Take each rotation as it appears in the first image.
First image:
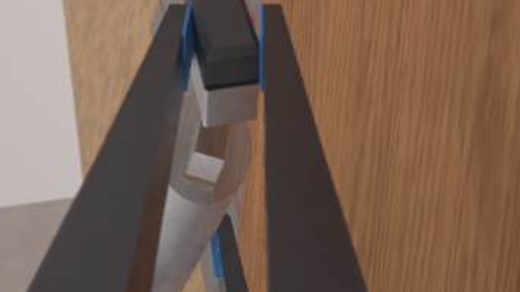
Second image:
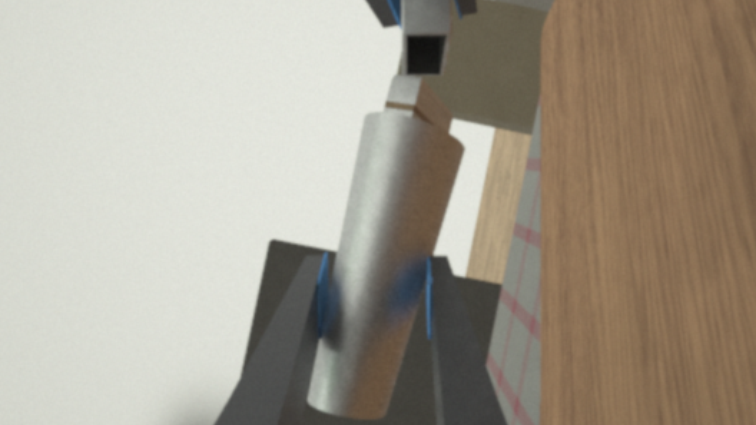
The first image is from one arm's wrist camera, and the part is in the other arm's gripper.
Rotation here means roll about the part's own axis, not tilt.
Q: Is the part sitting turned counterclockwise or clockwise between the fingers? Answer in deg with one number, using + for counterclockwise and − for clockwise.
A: -20.3
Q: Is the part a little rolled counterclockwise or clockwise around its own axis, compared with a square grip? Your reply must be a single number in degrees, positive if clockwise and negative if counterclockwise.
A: +20.3
